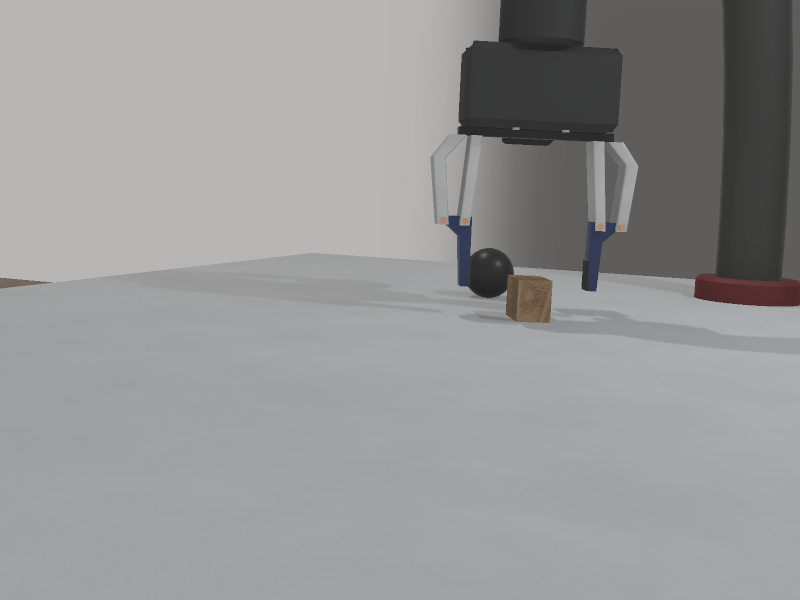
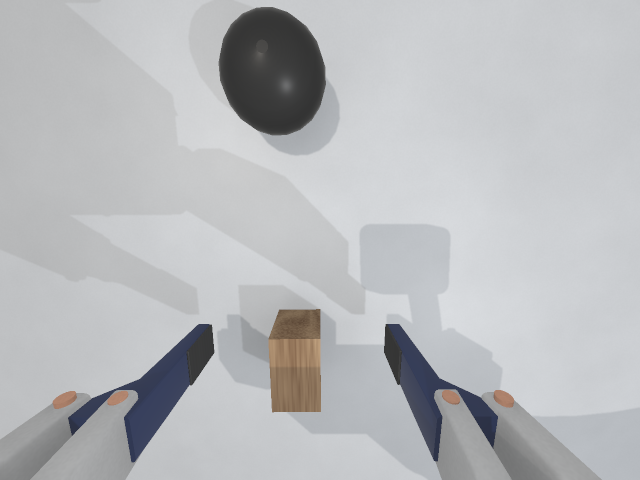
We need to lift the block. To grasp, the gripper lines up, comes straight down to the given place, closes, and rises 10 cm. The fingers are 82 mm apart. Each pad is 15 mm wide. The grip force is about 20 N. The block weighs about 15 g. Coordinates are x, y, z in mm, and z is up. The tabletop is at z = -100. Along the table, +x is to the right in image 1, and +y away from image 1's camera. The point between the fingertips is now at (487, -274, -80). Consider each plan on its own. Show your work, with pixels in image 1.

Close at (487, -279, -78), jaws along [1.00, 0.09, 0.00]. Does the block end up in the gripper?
Open fingertips: (469, 283) and (585, 287)
Their height above the table: 22 mm
Way in: clear.
The fingers overlap it by 6 mm from their tips.
Width at the pads: 22 mm
Once gripped, the pads press on it head-on.
Weight: about 15 g
Center of mass: (528, 298), 9 mm horizontally from the middle of where it's gripped
The pads can hold that.
Answer: Yes

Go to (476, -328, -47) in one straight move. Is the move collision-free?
Path of the gripper's tip: (526, 287) to (524, 243)
Height above the table: 20 mm to 53 mm
Nothing is in the way.
Answer: Yes.

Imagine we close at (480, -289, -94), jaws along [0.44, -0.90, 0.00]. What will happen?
Open fingertips: (487, 302) and (552, 317)
Their height above the table: 6 mm
Way in: clear.
The fingers overlap it by 22 mm from their tips.
Width at the pads: 41 mm
Once gripped, the pads press on it about 10° from head-on.
Weight: about 15 g
Center of mass: (528, 298), 7 mm horizontally from the middle of where it's gripped
The pads can hold that.
Answer: It's held firmly, and lifts cleanly.

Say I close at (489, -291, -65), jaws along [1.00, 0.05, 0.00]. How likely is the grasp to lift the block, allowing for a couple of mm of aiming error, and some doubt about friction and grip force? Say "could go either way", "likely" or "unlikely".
Open fingertips: (475, 266) and (594, 271)
Their height above the table: 35 mm
Way in: clear.
Between the pads: nothing. They close 6 mm short of it.
Answer: unlikely

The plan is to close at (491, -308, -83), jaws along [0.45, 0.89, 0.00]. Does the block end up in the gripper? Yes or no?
Open fingertips: (518, 303) and (558, 293)
Their height above the table: 17 mm
Way in: clear.
The fingers overlap it by 12 mm from their tips.
They meet a corner or a slope.
That's too steep for friction to hold.
Answer: No

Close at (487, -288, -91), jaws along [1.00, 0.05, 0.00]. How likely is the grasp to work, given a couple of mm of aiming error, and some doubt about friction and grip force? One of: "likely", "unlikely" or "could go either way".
Open fingertips: (469, 303) and (587, 308)
Their height above the table: 9 mm
Way in: clear.
The fingers overlap it by 19 mm from their tips.
Width at the pads: 22 mm
Once gripped, the pads press on it head-on.
Weight: about 15 g
Center of mass: (528, 298), 1 mm horizontally from the middle of where it's gripped
The pads can hold that.
Answer: likely
